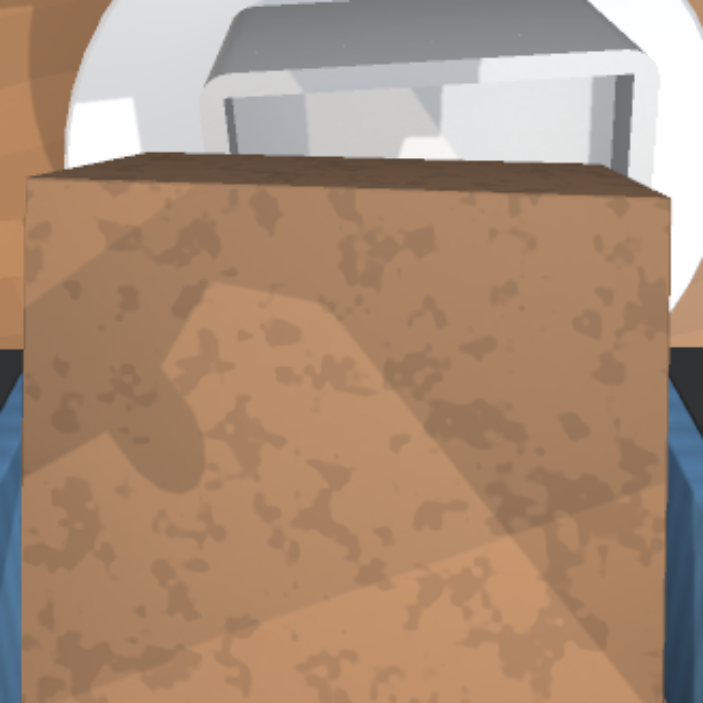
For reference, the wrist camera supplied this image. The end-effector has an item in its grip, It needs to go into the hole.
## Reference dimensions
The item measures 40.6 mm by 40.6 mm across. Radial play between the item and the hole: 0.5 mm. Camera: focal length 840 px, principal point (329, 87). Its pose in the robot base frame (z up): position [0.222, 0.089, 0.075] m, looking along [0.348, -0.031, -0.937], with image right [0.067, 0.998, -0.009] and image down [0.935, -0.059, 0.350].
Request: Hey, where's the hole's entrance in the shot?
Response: (432, 263)
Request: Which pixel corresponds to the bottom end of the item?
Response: (363, 382)
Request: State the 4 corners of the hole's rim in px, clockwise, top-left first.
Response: (223, 98), (634, 73), (613, 406), (262, 422)
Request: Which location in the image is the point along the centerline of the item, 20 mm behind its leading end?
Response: (333, 486)
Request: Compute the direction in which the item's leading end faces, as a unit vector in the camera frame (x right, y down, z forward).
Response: [0.14, 0.00, 0.99]
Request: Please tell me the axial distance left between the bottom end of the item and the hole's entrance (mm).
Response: 18.3 mm
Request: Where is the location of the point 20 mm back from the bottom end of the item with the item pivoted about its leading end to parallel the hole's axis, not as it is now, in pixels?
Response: (371, 583)
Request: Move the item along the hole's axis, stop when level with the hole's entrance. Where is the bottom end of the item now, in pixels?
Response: (358, 270)
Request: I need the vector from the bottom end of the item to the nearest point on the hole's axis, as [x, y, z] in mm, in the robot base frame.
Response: [-0.5, 8.1, 0.0]
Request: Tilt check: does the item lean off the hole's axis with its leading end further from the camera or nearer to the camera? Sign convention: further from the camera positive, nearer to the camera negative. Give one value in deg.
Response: 21
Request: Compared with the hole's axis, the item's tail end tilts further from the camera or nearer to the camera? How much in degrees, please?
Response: nearer, 21°
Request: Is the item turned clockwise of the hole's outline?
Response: Yes.
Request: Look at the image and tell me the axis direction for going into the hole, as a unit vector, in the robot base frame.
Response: [0.00, 0.00, -1.00]
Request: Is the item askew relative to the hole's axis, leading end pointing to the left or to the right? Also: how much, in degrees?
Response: right, 5°
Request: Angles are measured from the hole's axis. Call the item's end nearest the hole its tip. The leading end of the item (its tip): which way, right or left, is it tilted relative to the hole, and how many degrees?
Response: Right, 5°
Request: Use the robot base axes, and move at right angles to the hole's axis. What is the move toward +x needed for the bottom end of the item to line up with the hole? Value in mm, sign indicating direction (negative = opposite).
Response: -0.5
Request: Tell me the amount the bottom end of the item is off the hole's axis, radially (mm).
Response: 8.2 mm
